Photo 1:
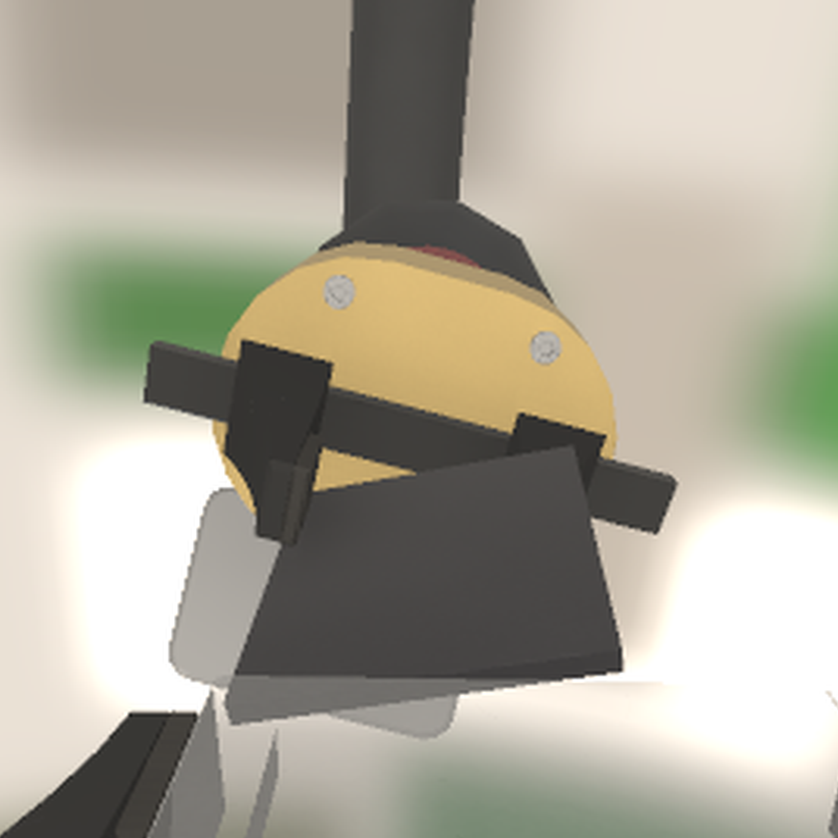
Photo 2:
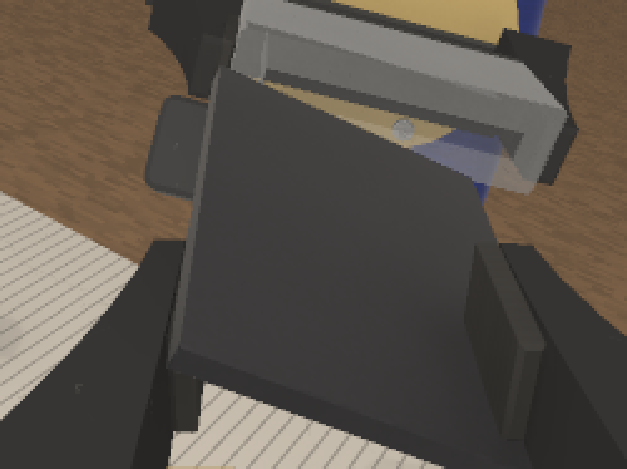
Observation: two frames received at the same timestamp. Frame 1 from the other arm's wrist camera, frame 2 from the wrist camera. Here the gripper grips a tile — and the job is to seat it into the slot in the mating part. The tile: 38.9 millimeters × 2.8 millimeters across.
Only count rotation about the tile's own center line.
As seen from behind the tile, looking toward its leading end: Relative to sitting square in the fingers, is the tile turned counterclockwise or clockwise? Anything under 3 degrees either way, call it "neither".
Clockwise
